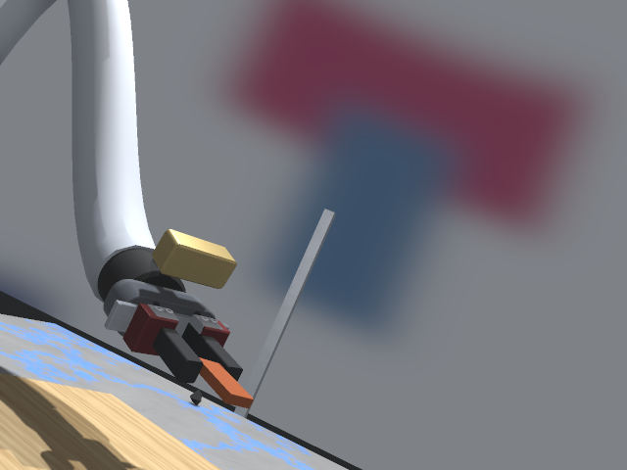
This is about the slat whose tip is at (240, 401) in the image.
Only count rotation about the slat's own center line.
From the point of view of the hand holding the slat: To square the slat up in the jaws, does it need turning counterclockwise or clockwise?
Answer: Clockwise
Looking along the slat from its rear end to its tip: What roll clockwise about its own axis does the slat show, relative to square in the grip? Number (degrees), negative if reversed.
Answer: -6
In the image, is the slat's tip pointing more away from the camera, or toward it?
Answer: Toward
